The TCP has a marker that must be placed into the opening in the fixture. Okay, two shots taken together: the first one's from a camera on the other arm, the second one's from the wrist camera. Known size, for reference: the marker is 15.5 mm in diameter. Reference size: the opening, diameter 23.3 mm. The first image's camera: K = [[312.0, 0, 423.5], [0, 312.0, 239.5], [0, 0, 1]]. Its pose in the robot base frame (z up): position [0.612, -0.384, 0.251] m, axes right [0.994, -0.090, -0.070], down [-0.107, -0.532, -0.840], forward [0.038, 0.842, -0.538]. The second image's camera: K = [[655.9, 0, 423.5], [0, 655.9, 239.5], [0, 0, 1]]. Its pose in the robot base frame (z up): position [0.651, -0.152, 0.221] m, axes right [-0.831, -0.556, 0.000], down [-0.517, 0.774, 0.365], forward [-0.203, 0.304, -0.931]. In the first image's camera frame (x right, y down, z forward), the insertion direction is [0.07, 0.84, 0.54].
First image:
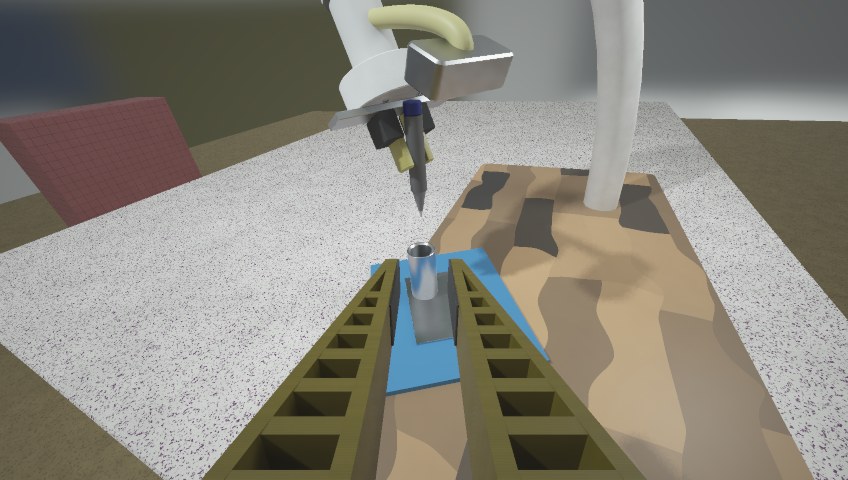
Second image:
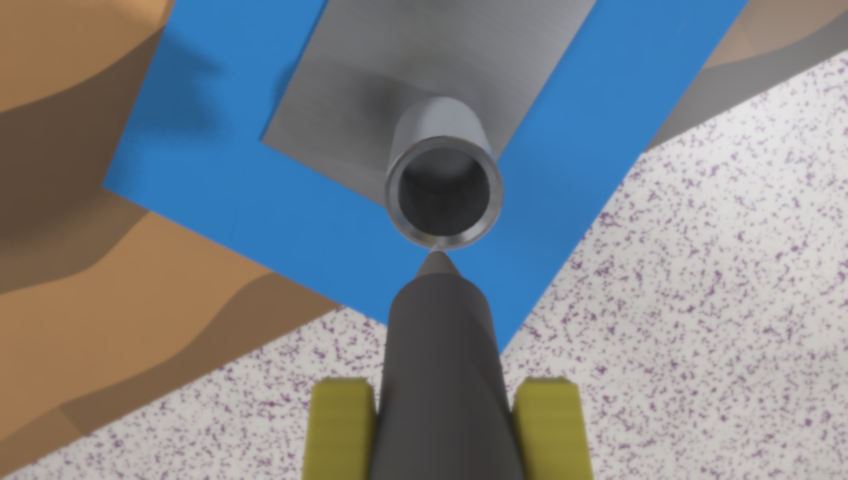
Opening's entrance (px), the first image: (421, 249)
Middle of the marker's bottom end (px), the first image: (421, 216)
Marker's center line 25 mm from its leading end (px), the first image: (419, 193)
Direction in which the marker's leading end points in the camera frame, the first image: [0.07, 0.84, 0.54]
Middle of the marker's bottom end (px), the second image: (437, 247)
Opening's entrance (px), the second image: (443, 195)
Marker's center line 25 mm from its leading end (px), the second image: (439, 308)
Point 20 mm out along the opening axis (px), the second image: (446, 223)
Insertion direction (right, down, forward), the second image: [0.00, -0.37, 0.93]
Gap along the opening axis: 38.8 mm
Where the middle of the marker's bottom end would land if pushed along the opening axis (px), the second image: (434, 188)
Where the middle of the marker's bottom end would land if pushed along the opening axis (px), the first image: (424, 249)
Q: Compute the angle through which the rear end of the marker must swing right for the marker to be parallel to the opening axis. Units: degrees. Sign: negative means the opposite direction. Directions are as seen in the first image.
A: 0
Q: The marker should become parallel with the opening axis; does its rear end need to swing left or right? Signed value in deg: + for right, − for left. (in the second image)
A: 0
